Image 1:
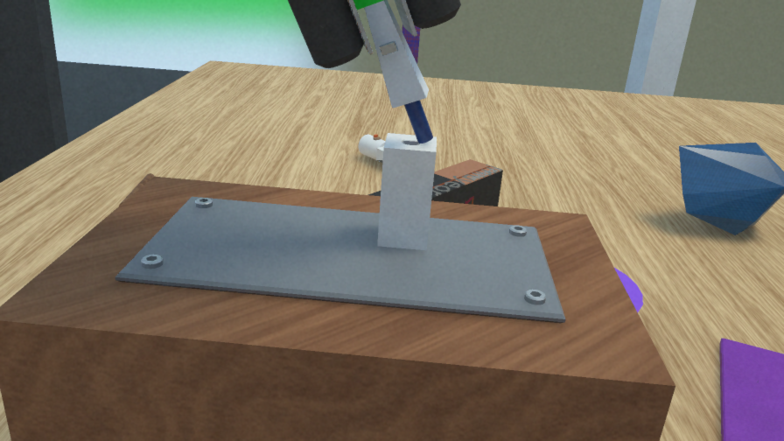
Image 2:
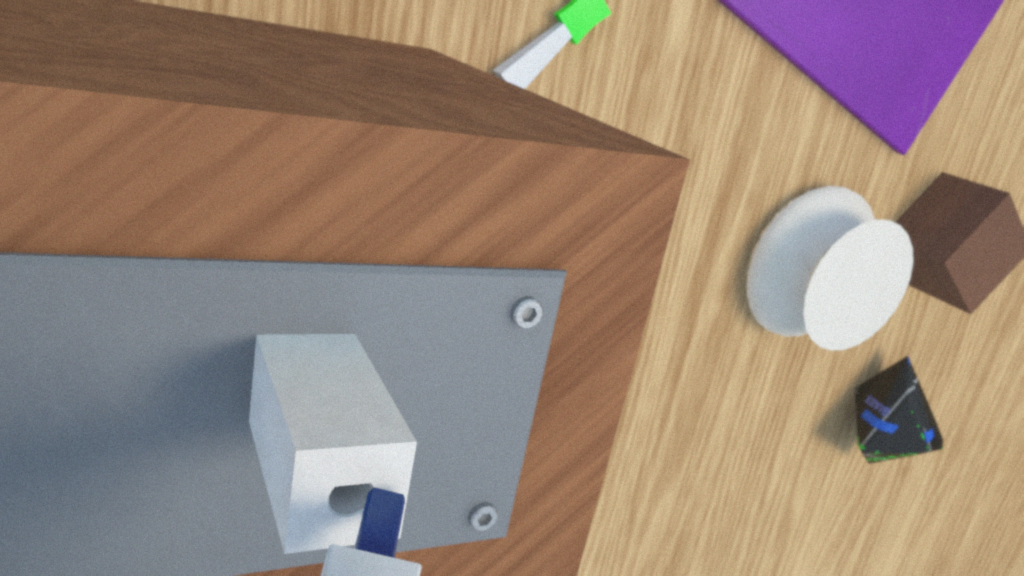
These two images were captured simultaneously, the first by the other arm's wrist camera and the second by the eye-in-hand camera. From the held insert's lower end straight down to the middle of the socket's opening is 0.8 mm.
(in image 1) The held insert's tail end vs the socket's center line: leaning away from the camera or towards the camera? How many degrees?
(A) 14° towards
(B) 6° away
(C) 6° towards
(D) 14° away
C

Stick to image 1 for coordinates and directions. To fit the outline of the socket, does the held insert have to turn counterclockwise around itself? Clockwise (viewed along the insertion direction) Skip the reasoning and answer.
yes

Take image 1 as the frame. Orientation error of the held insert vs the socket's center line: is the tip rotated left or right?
right
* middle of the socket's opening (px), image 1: [411, 142]
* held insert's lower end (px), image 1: [425, 139]
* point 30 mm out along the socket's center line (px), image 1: [422, 2]
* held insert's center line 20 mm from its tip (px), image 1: [394, 56]
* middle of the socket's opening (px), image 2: [351, 497]
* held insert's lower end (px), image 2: [386, 498]
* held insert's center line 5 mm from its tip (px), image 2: [378, 535]
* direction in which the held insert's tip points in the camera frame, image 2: [0.00, -0.43, 0.90]
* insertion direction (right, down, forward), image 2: [-0.41, -0.39, 0.82]
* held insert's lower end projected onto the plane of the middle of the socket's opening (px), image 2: [383, 493]
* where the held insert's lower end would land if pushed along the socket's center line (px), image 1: [425, 143]
